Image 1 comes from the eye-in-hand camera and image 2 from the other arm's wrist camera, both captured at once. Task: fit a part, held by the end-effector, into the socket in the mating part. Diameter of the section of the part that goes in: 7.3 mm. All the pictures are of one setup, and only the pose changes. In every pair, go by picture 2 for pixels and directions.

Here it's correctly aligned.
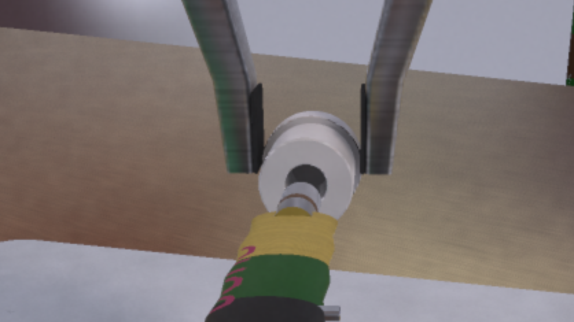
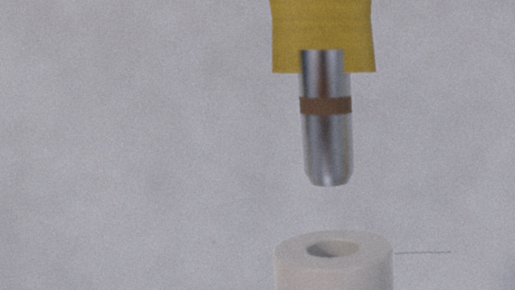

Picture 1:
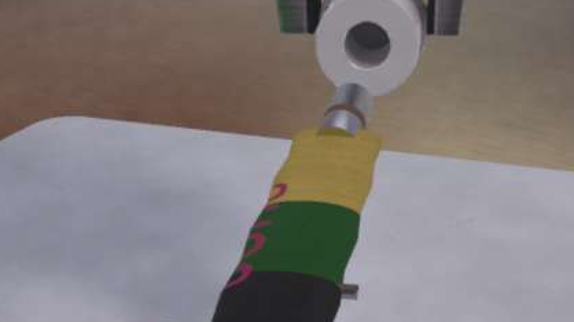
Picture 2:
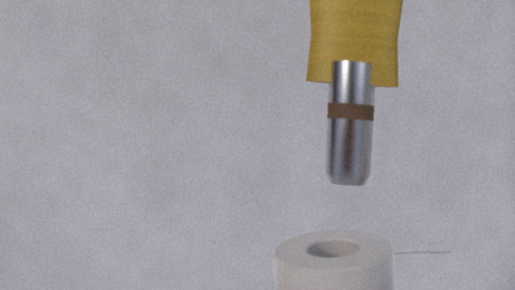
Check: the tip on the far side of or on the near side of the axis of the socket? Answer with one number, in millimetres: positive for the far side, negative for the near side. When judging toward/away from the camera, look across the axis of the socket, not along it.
+7.0
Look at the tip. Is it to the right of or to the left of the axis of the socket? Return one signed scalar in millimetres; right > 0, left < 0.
+2.7
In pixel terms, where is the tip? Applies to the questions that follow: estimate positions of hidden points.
[347, 183]
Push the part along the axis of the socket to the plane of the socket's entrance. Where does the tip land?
[349, 232]

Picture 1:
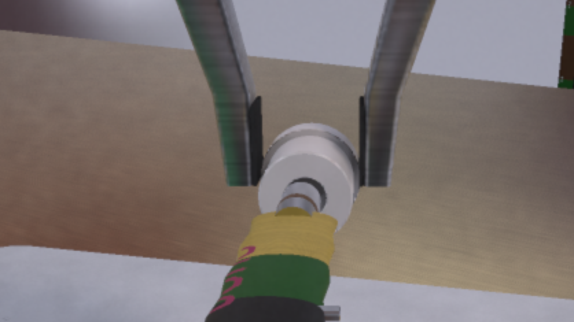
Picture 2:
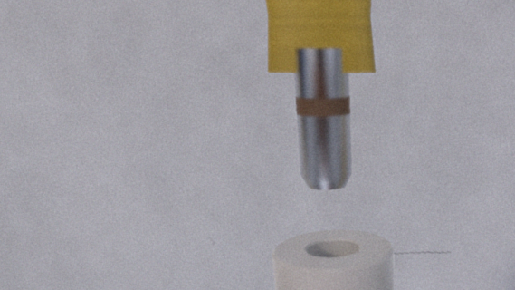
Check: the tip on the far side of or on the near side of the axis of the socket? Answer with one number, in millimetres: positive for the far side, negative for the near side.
-2.6
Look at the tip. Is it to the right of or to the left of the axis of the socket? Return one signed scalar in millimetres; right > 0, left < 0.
-0.5
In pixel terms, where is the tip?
[326, 185]
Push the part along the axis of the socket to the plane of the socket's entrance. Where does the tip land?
[330, 253]

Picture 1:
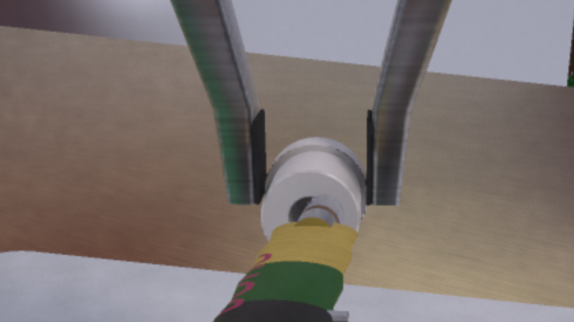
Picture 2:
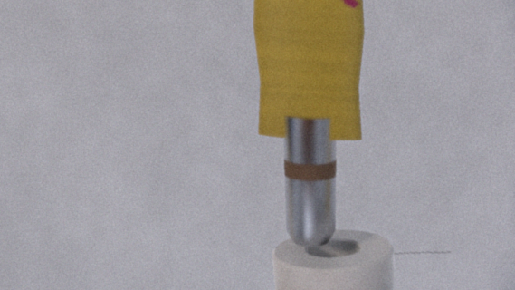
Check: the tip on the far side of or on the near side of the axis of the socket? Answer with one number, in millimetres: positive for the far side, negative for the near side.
-1.4
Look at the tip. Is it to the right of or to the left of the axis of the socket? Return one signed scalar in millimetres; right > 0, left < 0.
-3.3
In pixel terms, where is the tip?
[311, 239]
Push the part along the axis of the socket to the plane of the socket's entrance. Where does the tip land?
[312, 251]

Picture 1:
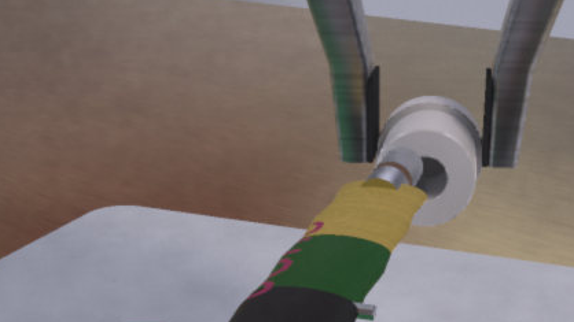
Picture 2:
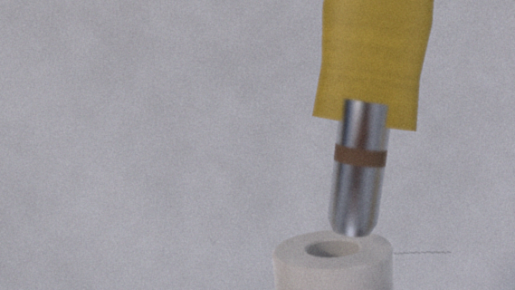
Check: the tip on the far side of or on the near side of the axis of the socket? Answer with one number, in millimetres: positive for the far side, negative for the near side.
-4.3
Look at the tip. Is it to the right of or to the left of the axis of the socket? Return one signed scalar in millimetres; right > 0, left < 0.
+2.8
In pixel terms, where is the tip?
[351, 231]
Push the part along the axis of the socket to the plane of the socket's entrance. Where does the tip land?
[352, 256]
